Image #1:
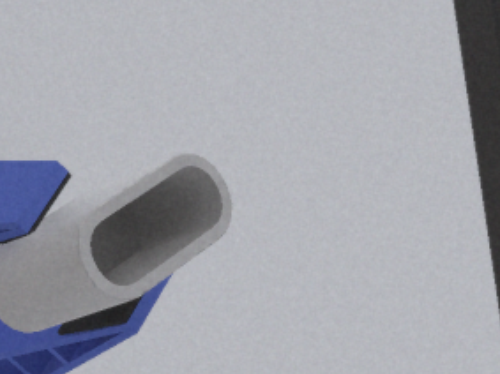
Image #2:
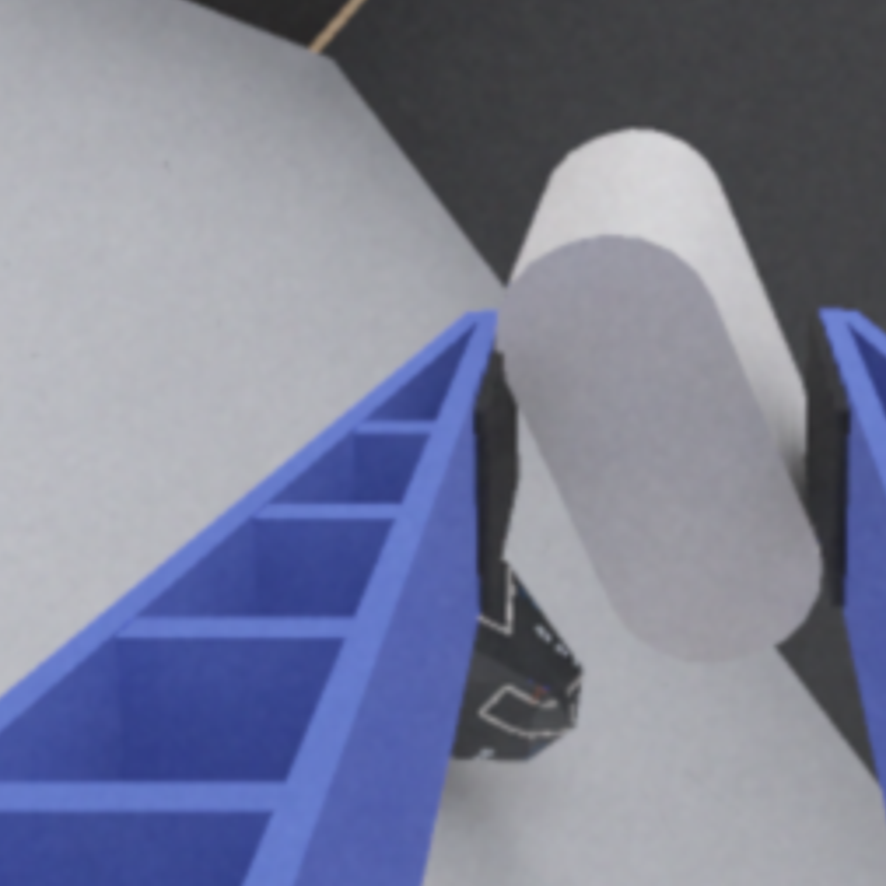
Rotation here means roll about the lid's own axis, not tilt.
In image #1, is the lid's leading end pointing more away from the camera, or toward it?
toward
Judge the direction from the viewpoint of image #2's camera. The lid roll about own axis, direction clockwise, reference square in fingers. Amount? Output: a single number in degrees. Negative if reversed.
-22
